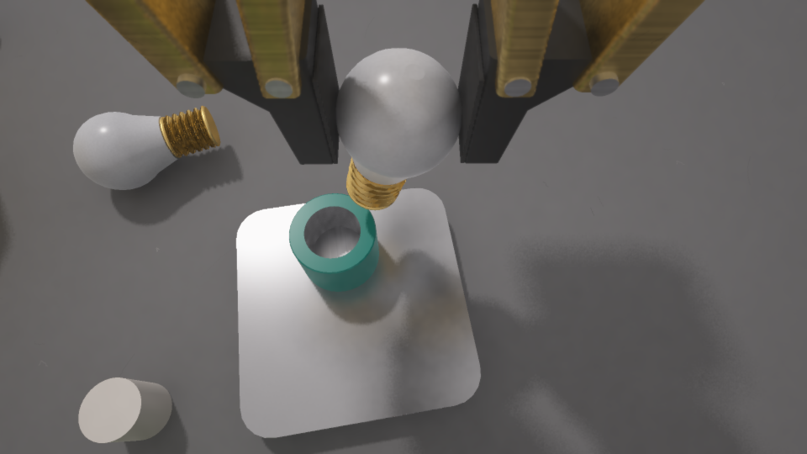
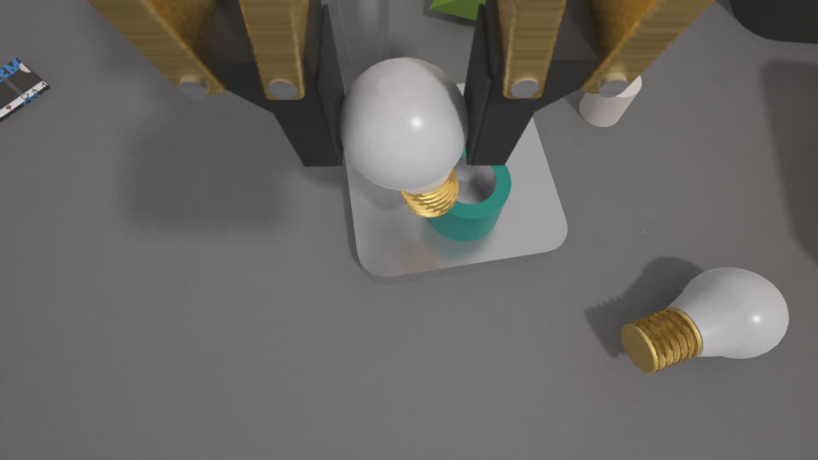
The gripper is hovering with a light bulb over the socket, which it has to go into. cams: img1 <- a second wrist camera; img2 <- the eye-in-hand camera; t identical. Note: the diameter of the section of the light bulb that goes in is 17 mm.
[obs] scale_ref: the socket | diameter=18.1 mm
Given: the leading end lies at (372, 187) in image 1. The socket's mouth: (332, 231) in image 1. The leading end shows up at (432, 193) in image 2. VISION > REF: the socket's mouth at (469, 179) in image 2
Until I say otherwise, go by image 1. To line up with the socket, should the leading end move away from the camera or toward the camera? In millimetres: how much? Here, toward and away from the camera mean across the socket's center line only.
Toward, 7.0 mm

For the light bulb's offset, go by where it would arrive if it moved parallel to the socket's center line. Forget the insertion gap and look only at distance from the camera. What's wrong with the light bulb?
Too far from the camera.

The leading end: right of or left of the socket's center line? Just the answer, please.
Right

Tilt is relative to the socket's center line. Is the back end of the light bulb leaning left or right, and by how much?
Right, 13.1°

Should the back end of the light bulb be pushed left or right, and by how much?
Left, 13.1°
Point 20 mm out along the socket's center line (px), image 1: (322, 203)
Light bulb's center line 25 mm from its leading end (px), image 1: (389, 141)
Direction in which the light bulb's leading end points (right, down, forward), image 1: [-0.24, 0.40, 0.89]
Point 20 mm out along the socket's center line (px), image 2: (478, 146)
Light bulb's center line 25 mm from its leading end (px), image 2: (414, 150)
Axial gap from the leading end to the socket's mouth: 10.4 mm
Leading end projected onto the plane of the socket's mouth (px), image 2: (430, 208)
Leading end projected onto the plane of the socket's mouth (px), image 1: (374, 202)

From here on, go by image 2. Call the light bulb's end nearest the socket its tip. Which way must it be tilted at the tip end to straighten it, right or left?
left
